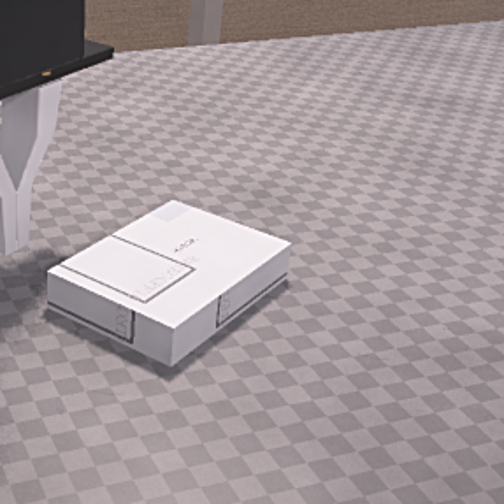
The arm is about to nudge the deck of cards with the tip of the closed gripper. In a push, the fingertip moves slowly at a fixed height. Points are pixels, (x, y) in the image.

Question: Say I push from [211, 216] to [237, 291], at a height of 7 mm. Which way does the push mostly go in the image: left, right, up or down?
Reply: down

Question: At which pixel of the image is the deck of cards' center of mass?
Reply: [171, 274]

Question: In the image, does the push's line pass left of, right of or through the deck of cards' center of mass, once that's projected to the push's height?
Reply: Right of it

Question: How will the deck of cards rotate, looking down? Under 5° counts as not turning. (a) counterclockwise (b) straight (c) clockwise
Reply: c
